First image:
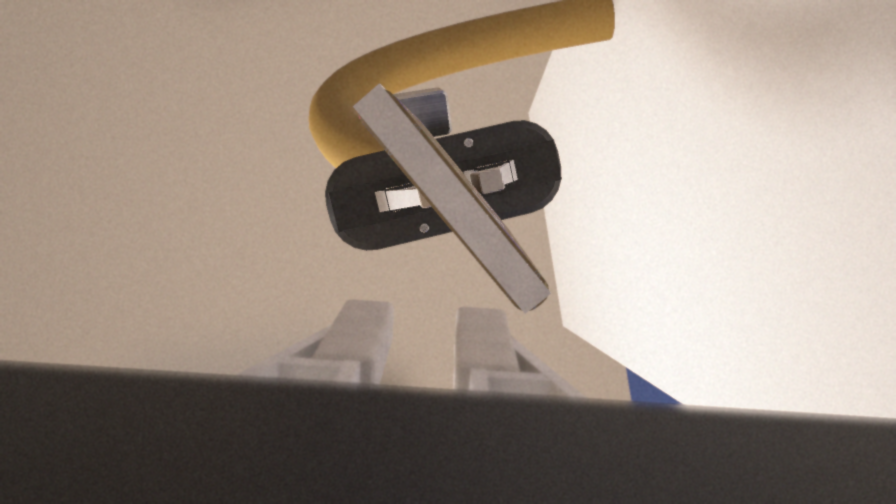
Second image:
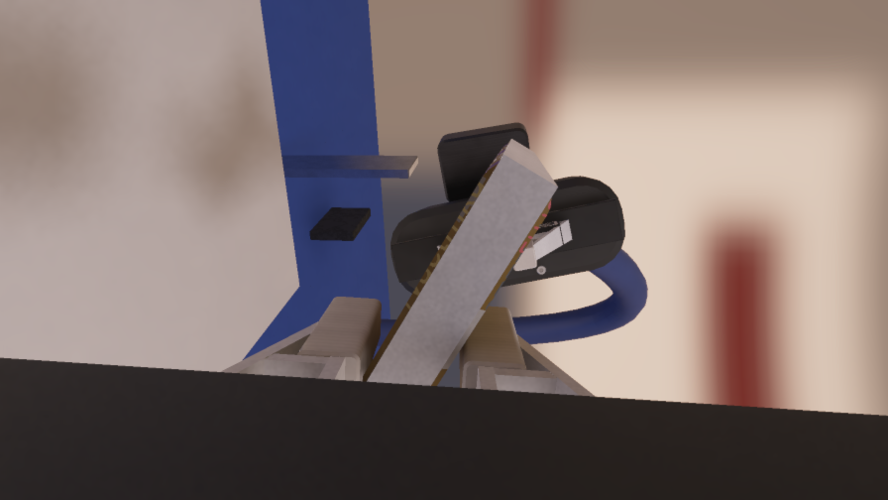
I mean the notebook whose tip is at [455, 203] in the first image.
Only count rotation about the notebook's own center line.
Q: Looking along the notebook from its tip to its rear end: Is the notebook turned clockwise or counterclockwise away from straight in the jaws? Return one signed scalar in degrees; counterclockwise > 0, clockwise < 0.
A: 27
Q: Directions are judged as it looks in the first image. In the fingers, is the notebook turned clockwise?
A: No
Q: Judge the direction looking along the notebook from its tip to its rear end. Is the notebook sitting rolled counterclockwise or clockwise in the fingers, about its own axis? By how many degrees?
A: Counterclockwise, 27°
